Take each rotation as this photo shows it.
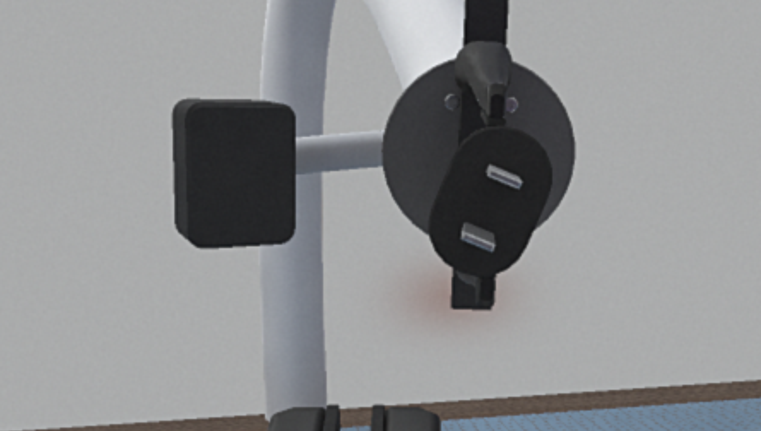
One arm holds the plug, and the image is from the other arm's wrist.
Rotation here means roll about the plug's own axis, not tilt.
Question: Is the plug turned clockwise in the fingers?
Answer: yes
